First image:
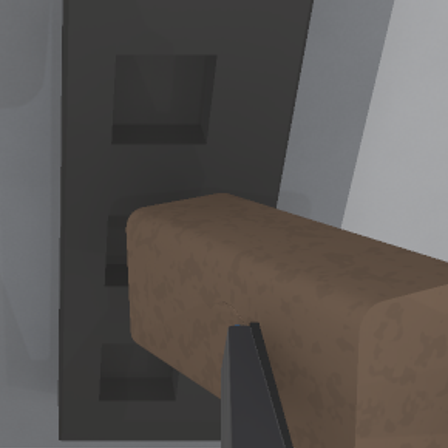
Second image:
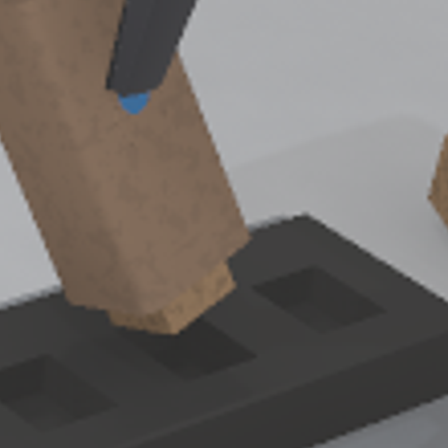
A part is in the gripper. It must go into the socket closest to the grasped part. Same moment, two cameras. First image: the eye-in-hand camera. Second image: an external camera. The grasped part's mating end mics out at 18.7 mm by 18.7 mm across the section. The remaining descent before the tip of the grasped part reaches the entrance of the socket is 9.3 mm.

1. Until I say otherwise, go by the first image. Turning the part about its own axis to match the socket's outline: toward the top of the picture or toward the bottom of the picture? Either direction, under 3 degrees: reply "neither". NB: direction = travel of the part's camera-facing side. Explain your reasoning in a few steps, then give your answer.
Across its tip, its midline runs from [161, 222] to [163, 295]
Matched to the socket, that would run from [161, 222] to [163, 295]
So it's rolled about 0°
=> neither
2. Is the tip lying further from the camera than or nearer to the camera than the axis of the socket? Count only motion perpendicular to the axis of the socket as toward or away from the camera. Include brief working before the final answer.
The first image: tip at [162, 259], socket at [149, 251]
The second image: tip at [174, 307], socket at [186, 344]
Let g be the gap along the axis, d the offset away from the first image's camera, and s the offset to the right in the first image
s ≈ 2.6 mm
In the first image it looks 2.1 mm out along the axis: 0.59 g + 0.81 d - 0.01 s = 2.1
In the second image it looks 6.8 mm out along the axis: 0.87 g + 0.45 d + 0.22 s = 6.8
Solving: g = 9.3 mm, d = -4.2 mm
=> nearer
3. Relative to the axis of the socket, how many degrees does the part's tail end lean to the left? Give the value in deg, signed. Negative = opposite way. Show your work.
Tip at [162, 259]
50 mm back along its center line: [303, 326]
If it were straight, that would be at [189, 416]
The difference has a component of 126.7 px to the right
At about 5.47 px/mm, that's 126.7 / 5.47 = 23.2 mm
Its tail end leans asin(23.2 / 50) = 28° that way, so its tip points to the left
=> -28
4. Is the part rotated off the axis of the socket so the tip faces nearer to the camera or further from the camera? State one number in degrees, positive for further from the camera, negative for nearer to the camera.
15
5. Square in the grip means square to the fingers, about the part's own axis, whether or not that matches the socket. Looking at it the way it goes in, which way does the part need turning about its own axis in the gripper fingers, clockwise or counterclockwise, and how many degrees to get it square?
4° clockwise
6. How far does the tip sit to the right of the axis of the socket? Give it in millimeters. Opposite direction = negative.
2.6
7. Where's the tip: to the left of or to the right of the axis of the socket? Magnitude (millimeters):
2.6 mm right
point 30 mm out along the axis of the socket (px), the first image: [162, 332]
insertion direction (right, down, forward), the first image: [0.00, -0.59, 0.80]
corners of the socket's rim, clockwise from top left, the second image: [114, 331], [186, 307], [259, 356], [187, 382]
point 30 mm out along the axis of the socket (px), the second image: [216, 219]
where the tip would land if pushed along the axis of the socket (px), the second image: [165, 345]
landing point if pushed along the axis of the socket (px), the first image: [158, 236]
